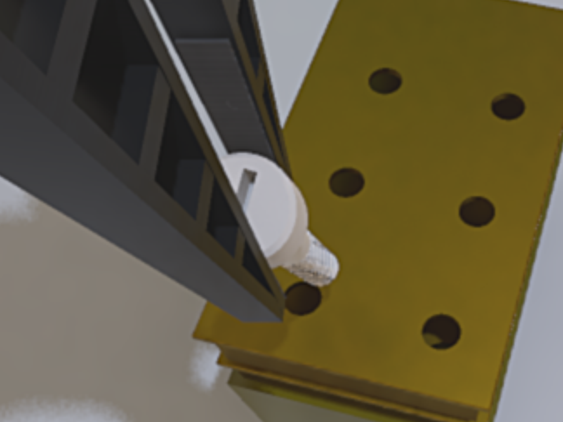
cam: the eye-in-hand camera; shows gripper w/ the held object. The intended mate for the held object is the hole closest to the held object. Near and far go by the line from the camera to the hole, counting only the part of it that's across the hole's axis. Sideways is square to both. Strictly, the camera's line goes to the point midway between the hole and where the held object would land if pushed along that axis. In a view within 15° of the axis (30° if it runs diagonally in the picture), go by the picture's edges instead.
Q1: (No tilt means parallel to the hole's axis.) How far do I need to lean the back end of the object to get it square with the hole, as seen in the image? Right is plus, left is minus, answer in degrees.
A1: 9°
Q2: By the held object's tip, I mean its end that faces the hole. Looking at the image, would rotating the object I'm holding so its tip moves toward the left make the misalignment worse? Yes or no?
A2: No
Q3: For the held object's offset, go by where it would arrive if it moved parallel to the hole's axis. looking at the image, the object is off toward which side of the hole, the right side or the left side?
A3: the right side
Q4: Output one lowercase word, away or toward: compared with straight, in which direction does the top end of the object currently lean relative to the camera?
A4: toward
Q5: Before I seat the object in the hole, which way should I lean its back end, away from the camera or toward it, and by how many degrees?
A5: Away from the camera, by 19 degrees.
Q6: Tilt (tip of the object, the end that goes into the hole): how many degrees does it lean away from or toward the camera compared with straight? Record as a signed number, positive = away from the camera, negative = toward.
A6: 19°
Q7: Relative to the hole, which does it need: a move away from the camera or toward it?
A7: away
